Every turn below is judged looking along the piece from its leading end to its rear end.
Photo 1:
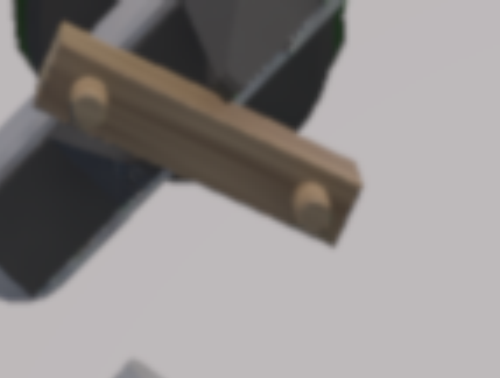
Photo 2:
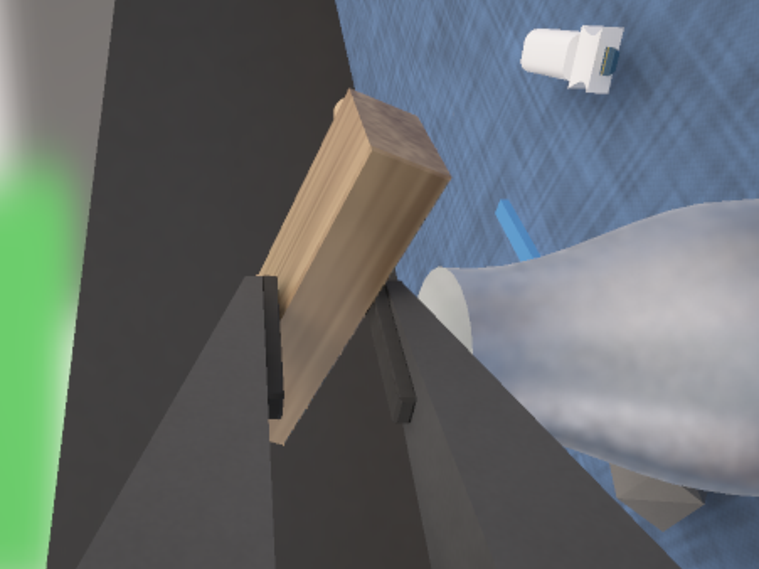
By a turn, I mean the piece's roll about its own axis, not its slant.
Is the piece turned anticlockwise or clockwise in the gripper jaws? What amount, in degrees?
anticlockwise, 19.5°
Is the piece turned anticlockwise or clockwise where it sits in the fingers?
anticlockwise
